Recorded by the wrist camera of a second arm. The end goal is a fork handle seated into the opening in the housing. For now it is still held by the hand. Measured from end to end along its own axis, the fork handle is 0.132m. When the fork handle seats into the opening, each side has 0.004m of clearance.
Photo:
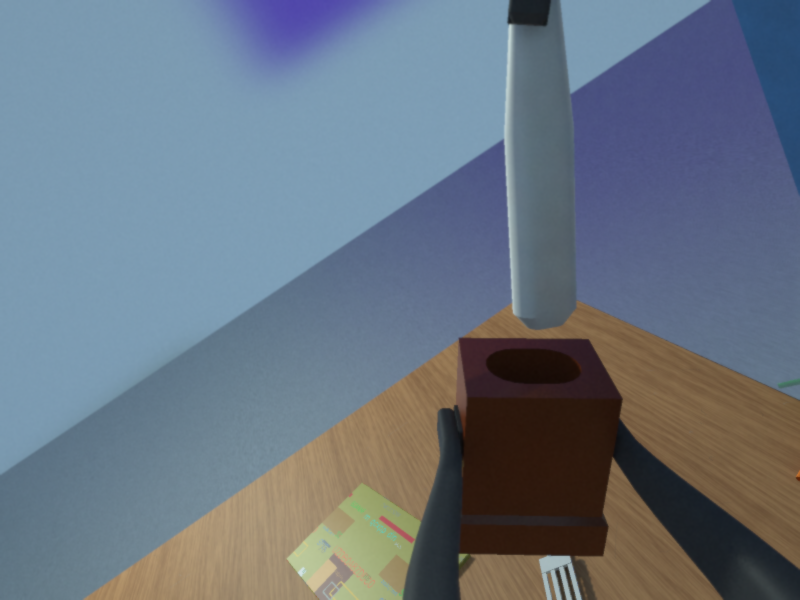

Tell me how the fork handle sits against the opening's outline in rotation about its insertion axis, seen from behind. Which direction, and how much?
Counterclockwise, 15.1 degrees
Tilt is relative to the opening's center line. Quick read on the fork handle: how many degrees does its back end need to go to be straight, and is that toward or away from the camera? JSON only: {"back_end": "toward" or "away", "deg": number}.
{"back_end": "toward", "deg": 4.8}
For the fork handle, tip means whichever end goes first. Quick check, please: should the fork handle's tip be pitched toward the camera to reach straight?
No
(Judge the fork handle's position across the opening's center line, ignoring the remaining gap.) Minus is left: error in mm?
1.9 mm
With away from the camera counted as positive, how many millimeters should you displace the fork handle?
-3.0 mm
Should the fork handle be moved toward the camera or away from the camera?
toward the camera
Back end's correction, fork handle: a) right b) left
a
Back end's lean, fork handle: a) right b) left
b
